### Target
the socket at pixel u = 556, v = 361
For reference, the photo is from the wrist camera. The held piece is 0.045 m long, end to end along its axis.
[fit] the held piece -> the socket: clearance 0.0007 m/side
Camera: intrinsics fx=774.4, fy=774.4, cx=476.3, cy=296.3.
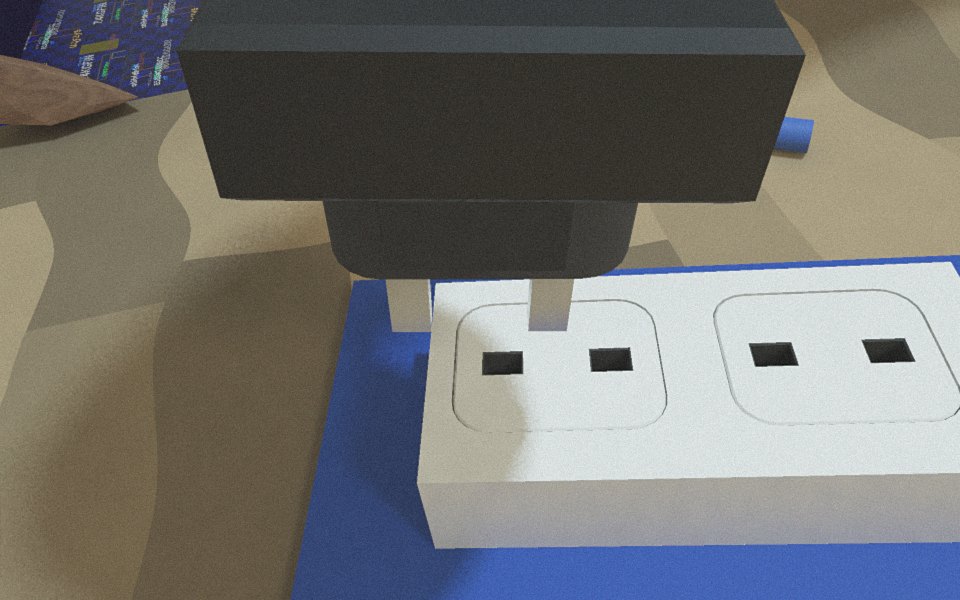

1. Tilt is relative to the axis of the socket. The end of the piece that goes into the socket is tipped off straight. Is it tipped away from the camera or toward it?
away
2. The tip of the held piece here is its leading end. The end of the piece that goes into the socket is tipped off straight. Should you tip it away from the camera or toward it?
toward
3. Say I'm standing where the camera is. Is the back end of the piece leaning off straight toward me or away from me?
Toward
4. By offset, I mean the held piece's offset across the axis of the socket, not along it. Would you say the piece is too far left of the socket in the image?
Yes
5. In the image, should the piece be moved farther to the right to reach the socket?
Yes
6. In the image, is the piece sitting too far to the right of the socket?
No
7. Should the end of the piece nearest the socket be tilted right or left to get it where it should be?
right
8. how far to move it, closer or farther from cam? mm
farther, 15.1 mm
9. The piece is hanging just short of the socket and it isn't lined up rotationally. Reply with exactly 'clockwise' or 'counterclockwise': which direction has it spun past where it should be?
counterclockwise
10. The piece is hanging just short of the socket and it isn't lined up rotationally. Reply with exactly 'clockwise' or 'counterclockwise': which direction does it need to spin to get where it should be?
clockwise
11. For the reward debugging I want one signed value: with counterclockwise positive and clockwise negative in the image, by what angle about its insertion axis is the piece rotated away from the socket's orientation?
2°
